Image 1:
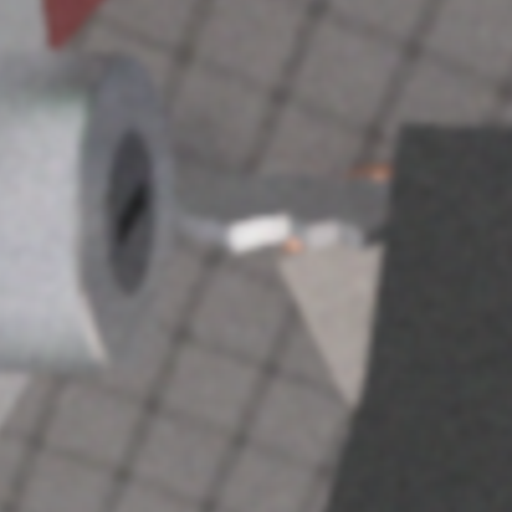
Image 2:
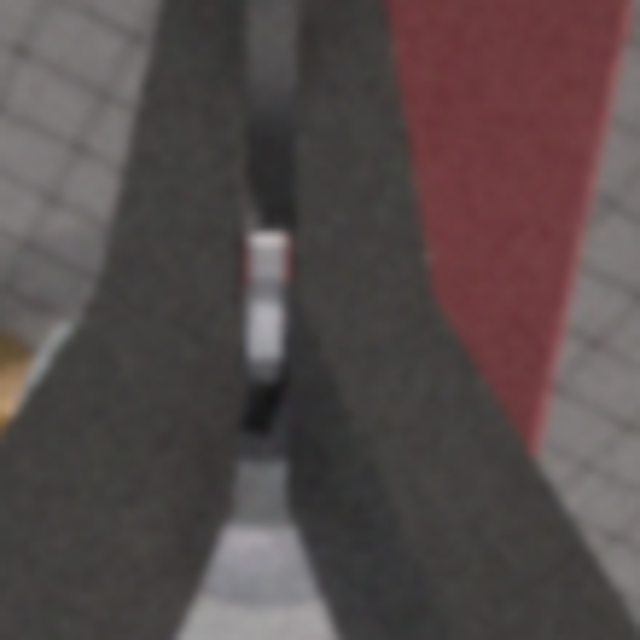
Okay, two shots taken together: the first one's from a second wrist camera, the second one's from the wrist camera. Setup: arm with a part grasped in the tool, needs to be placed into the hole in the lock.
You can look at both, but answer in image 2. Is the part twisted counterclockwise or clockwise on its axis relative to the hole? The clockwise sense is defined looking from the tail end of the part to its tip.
counterclockwise

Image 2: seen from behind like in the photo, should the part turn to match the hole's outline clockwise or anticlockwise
clockwise

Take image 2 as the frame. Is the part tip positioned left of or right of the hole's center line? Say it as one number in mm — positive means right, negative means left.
-0.1

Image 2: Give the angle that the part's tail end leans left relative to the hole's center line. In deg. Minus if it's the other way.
-3

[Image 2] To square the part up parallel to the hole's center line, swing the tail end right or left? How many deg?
3° left

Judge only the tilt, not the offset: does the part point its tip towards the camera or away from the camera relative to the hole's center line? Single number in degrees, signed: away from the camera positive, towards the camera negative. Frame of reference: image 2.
-1
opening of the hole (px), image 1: (131, 212)
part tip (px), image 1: (177, 211)
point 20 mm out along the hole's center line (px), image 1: (375, 212)
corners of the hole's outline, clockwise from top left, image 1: (143, 176), (147, 205), (119, 250), (115, 220)
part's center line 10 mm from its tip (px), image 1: (300, 215)
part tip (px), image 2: (264, 368)
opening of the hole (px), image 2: (267, 396)
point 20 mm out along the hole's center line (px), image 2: (256, 236)
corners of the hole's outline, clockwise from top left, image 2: (265, 356), (295, 362), (268, 438), (237, 432)
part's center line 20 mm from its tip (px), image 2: (268, 198)
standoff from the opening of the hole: 3.8 mm
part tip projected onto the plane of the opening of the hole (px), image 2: (266, 396)
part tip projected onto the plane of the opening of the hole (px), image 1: (131, 211)
